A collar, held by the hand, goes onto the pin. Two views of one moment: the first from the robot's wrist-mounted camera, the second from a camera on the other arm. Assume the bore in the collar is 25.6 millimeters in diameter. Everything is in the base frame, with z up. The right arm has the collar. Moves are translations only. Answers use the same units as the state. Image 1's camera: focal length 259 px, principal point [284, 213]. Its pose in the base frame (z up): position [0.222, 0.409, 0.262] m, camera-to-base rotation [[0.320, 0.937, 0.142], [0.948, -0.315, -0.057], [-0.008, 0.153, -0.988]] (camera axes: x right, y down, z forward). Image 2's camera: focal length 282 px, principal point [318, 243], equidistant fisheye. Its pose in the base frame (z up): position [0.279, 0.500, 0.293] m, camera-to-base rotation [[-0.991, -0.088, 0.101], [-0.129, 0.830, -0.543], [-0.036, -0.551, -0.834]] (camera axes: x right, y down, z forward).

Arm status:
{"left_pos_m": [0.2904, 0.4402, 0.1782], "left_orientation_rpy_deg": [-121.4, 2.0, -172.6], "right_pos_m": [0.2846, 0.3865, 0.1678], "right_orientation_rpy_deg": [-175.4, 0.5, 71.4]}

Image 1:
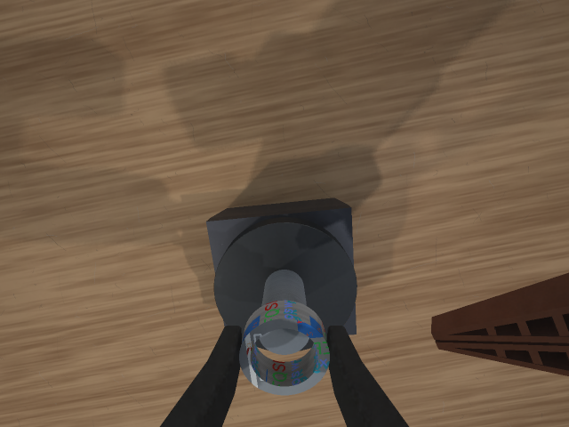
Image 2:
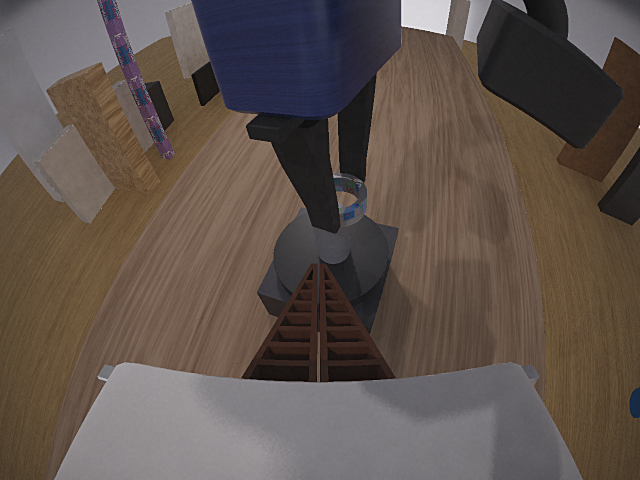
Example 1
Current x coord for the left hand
0.2904

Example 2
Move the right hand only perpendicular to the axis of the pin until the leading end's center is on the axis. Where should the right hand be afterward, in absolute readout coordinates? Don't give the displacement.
[0.2918, 0.3839, 0.1672]

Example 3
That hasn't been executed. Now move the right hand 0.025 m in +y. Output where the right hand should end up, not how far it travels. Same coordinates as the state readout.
[0.2846, 0.4115, 0.1678]
